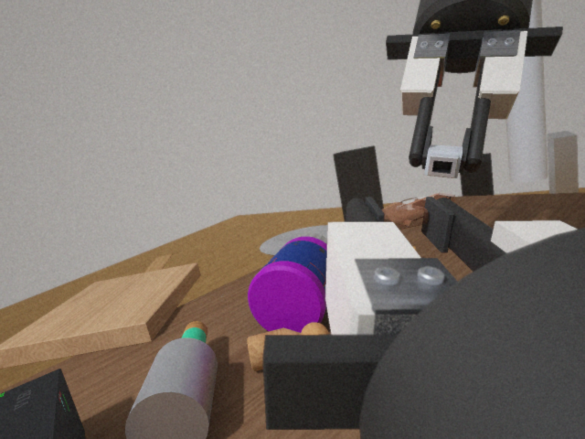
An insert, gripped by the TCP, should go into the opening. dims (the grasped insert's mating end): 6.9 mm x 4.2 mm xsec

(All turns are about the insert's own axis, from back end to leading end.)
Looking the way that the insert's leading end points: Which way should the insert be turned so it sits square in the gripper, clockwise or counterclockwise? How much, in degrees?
Clockwise, 9.8°
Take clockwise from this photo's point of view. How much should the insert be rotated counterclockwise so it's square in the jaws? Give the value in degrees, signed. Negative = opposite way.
-9.8
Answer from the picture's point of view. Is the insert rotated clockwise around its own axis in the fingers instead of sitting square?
No
